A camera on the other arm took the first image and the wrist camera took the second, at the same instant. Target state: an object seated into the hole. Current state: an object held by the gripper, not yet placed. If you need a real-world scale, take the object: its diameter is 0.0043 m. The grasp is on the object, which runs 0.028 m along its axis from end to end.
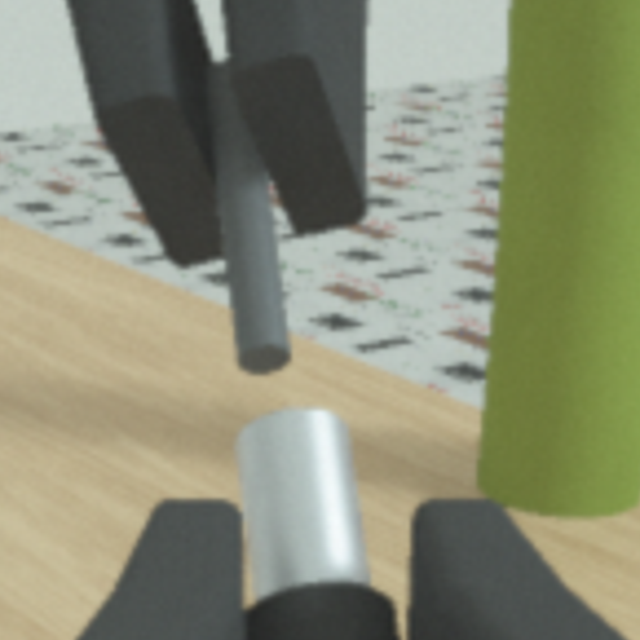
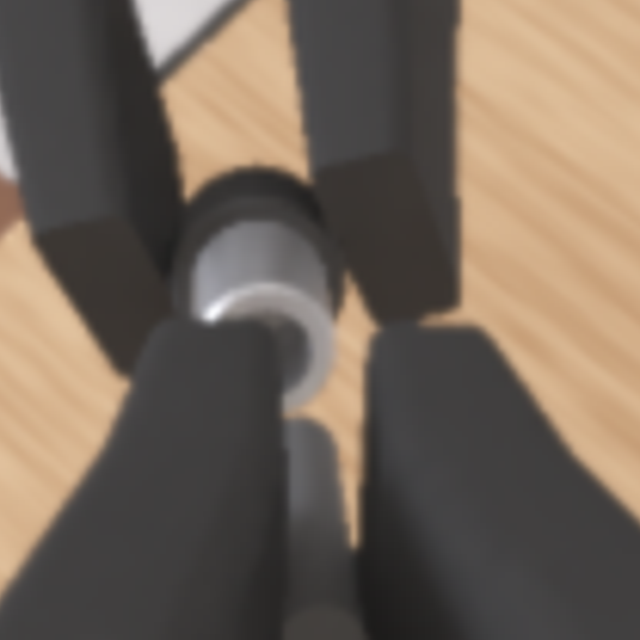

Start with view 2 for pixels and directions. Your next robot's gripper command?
Shift the object 1 mm left and 3 mm towards the camera. Then slide it straight in.
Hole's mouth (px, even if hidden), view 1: (291, 434)
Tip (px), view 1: (264, 360)
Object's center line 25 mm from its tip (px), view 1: (232, 102)
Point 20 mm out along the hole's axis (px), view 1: (261, 214)
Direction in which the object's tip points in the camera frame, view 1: [0.08, 0.92, -0.38]
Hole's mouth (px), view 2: (265, 354)
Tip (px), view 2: (300, 451)
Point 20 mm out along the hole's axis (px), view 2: (277, 470)
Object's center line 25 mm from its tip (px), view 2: (319, 624)
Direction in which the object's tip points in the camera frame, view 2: [0.02, -0.40, 0.92]
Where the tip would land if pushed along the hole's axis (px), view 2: (294, 402)
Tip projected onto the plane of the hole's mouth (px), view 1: (277, 458)
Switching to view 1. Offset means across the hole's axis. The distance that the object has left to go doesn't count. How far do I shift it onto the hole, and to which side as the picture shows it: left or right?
1 mm to the right
